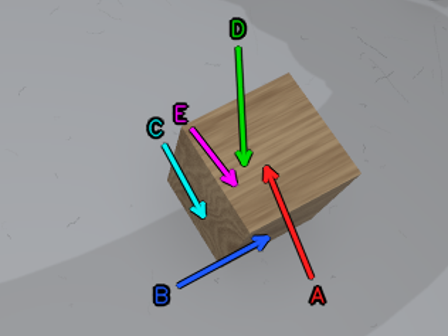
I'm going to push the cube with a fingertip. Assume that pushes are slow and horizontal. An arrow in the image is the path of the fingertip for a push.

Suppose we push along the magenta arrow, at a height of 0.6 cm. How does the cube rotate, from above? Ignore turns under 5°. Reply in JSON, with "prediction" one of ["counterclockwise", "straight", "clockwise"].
{"prediction": "straight"}
